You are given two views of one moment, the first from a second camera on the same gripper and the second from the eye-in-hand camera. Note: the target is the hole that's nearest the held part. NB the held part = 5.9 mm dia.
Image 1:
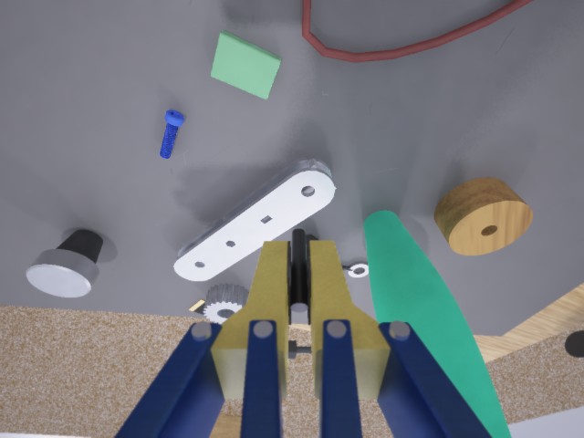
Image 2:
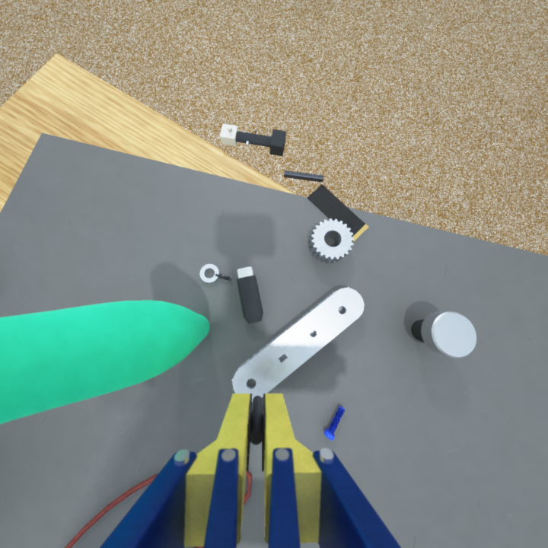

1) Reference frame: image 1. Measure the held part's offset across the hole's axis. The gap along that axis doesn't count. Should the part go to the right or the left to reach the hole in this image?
The right

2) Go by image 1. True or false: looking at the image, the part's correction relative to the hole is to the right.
True

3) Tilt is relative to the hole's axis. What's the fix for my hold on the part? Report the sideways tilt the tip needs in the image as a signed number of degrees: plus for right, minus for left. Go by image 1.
-2.6°

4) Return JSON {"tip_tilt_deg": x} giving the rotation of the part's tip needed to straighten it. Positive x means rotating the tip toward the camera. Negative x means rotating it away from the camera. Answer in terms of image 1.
{"tip_tilt_deg": 1.6}
